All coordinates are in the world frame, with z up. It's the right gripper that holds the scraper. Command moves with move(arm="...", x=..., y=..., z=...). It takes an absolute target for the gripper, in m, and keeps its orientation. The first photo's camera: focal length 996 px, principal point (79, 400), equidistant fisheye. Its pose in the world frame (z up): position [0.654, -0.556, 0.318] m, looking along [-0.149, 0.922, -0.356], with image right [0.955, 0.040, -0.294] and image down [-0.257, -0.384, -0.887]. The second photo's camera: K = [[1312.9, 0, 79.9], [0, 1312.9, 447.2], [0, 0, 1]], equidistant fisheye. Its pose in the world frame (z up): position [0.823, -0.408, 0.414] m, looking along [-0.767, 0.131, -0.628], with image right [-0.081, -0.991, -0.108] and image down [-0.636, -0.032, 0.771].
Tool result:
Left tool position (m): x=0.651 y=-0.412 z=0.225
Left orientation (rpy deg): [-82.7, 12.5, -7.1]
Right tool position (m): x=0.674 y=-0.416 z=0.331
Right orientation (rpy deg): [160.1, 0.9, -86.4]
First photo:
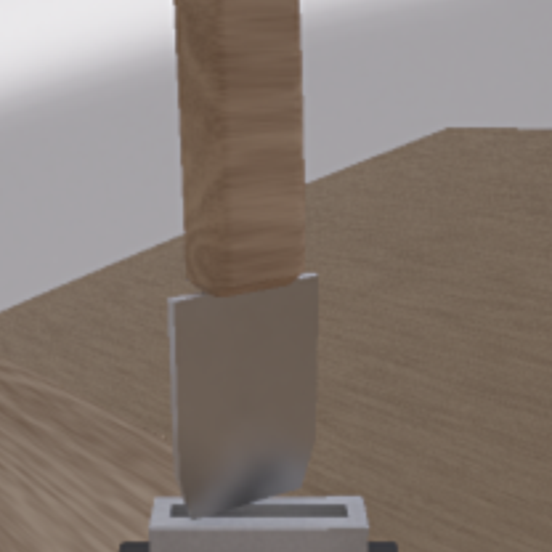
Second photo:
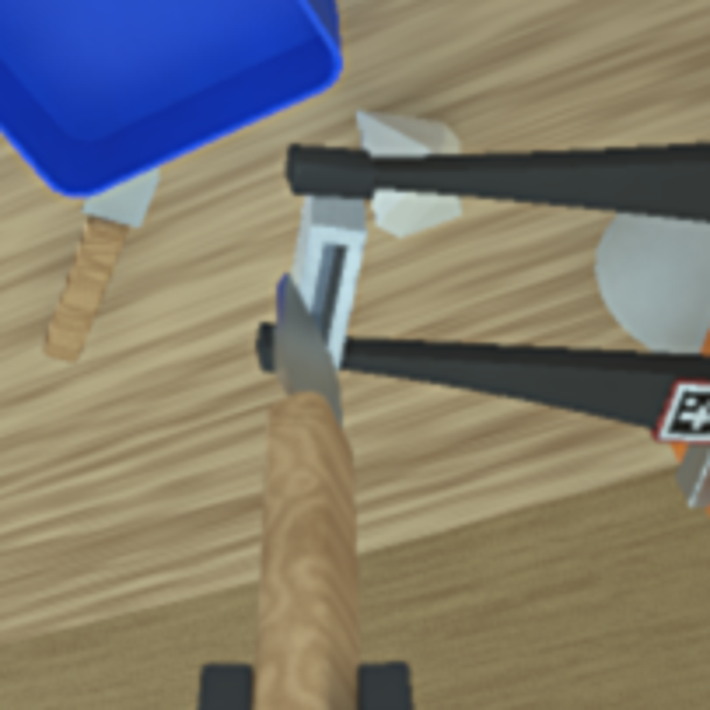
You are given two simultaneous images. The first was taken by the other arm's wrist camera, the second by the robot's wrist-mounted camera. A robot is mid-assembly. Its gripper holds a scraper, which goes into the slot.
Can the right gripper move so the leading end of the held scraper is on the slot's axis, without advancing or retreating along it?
move(arm="right", x=0.676, y=-0.419, z=0.331)
